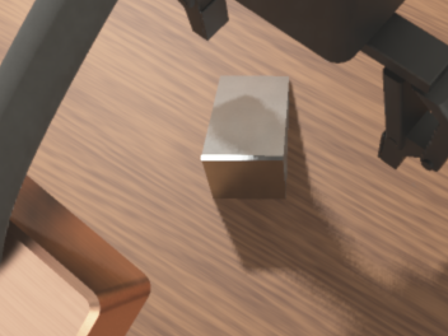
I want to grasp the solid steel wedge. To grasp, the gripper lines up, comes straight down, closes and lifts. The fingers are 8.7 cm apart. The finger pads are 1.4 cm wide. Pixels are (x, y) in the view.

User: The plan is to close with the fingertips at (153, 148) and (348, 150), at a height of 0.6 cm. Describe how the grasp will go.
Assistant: It's held firmly, and lifts cleanly.
